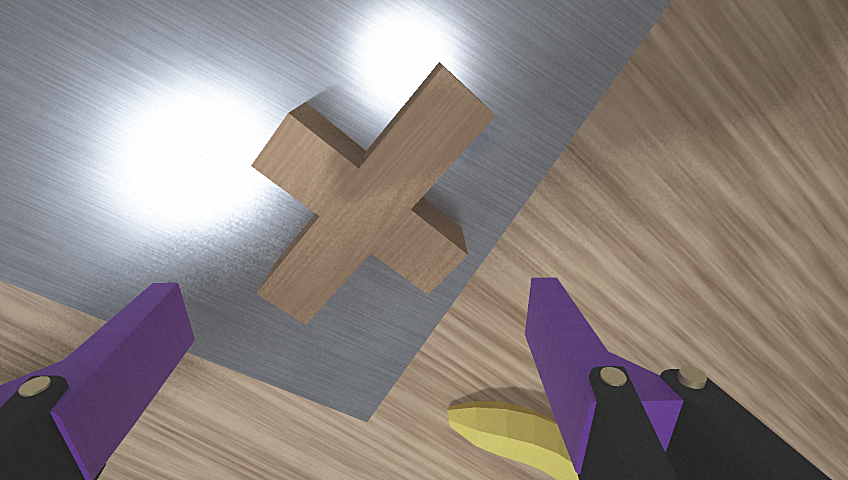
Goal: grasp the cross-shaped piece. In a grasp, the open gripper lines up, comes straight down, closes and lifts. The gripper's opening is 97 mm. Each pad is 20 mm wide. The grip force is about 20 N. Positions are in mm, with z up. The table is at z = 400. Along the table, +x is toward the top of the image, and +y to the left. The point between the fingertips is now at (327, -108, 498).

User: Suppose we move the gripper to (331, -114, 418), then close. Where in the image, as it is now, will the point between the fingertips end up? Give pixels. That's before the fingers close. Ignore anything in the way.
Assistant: (391, 199)

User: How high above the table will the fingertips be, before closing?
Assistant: 18 mm

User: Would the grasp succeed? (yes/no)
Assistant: yes

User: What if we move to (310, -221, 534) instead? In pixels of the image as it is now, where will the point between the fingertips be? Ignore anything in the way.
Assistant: (834, 455)

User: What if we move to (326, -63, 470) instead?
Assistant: (234, 265)

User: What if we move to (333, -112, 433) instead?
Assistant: (386, 208)

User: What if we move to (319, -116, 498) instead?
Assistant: (387, 333)
